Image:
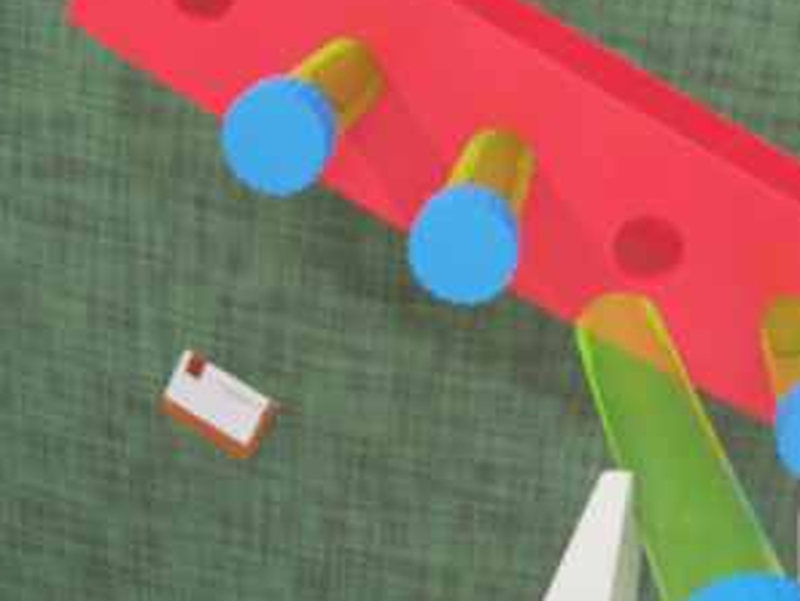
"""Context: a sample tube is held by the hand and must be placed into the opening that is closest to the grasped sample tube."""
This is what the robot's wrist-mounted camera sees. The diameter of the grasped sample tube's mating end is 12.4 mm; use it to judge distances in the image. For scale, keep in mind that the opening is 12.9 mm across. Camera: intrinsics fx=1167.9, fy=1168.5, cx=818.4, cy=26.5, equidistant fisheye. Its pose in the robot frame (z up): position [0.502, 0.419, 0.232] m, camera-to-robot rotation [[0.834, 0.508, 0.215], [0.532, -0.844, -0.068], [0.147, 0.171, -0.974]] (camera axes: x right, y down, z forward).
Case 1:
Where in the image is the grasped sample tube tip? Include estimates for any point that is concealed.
(617, 327)
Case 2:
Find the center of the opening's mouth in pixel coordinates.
(648, 249)
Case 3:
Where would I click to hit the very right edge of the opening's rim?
(684, 250)
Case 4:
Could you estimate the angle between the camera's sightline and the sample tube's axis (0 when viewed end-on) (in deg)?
27 deg
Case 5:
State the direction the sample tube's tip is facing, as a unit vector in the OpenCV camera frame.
[-0.32, -0.20, 0.93]
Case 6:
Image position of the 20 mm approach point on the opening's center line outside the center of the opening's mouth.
(649, 293)
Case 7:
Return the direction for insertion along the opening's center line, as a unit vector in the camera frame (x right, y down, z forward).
[-0.15, -0.17, 0.97]
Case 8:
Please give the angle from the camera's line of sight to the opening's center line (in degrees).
21 deg
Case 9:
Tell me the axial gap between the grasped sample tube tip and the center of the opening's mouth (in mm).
37.3 mm
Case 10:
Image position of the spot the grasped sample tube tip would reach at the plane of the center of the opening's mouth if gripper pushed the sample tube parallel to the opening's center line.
(620, 239)
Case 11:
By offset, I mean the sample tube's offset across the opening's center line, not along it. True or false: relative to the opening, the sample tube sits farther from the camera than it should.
False
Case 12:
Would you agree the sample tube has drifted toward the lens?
Yes
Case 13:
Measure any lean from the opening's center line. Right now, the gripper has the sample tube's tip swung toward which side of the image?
Left
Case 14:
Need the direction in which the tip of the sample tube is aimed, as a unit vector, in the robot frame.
[-0.17, -0.07, -0.98]
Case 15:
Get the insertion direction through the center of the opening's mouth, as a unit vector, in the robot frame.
[0.00, 0.00, -1.00]
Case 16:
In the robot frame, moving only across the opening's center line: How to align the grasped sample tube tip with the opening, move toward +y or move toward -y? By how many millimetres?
+y, 0.9 mm
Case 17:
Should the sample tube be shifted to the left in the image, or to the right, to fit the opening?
It should be shifted to the right.
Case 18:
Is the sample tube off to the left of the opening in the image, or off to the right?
It's off to the left.
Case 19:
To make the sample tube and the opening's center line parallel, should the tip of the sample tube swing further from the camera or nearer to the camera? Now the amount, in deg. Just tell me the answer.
Further, 1 deg
